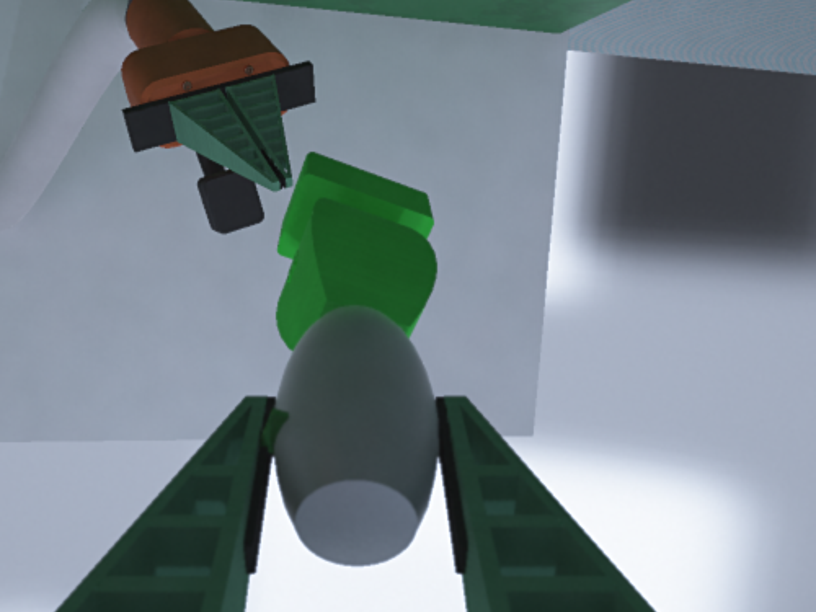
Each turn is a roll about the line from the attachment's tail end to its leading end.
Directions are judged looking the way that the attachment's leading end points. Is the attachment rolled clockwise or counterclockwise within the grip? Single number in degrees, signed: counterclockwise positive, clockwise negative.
-21
